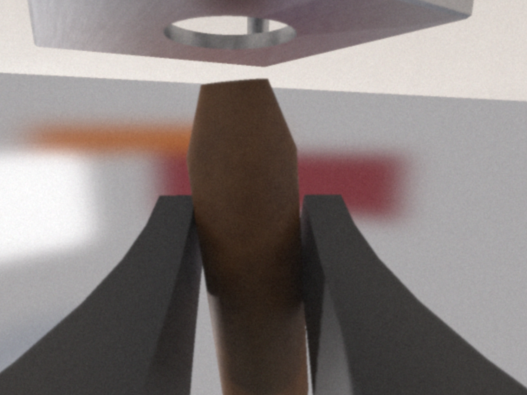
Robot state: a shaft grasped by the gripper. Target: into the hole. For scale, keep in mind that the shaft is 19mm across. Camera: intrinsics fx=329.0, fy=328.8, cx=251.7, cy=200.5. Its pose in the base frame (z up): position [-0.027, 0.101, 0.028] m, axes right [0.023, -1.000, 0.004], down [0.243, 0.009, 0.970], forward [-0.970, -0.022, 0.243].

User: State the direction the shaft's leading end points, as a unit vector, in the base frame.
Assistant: [0.07, 0.09, -0.99]

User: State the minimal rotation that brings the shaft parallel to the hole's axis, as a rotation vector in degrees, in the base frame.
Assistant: [-5, 4, 0]

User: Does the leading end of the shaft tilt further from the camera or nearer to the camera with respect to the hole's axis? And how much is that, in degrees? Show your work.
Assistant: Leading end at (234, 81)
50 mm back along its center line: (259, 334)
If it were straight, that would be at (238, 347)
The difference has a component of 10.0 px further from the camera
At about 3.21 px/mm, that's 10.0 / 3.21 = 3.1 mm
Its rear end leans asin(3.1 / 50) = 4° that way, so its leading end points nearer to the camera
=> nearer, 4 deg

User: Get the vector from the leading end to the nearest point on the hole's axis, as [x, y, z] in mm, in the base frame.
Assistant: [0.9, 0.5, 0.0]

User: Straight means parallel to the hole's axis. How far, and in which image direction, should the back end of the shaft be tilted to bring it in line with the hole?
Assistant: 5° to the left

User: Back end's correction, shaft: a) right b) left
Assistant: b

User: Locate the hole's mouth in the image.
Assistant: (230, 35)

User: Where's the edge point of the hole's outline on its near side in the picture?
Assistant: (229, 16)

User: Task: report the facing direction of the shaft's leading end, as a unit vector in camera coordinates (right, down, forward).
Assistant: [-0.09, -0.95, -0.31]

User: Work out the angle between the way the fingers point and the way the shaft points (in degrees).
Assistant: 66 deg

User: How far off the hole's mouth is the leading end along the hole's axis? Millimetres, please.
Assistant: 6.6 mm

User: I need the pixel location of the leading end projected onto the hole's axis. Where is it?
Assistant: (231, 81)

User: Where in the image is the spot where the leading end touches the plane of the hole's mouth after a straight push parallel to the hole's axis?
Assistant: (233, 37)
